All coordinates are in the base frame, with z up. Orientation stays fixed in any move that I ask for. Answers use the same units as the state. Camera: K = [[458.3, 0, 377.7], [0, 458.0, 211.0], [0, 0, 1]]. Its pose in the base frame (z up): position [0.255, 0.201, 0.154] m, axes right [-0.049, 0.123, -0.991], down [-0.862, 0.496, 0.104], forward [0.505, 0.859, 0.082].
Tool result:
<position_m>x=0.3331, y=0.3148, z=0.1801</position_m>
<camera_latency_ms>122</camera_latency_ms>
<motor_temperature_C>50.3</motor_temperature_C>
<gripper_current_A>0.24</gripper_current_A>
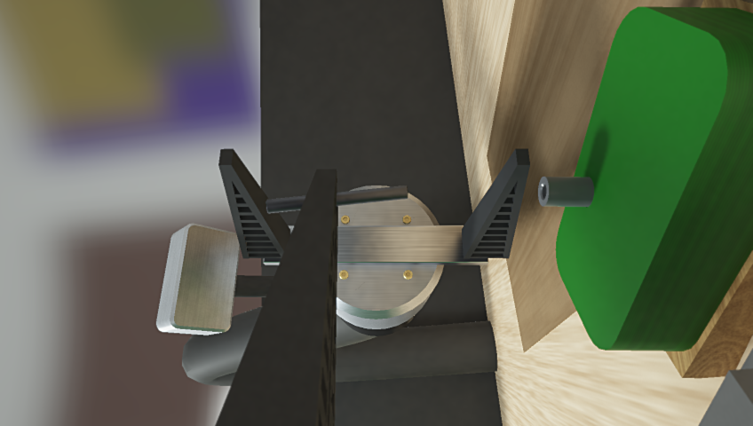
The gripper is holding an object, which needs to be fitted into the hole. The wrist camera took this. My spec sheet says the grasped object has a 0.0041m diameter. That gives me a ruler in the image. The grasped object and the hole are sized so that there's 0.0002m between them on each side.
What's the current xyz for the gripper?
x=0.3331, y=0.3148, z=0.1801
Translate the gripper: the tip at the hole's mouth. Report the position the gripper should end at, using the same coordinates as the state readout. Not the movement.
x=0.3325, y=0.3218, z=0.1390
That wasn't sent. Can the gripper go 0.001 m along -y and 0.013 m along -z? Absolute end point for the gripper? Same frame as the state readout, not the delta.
x=0.3331, y=0.3138, z=0.1671
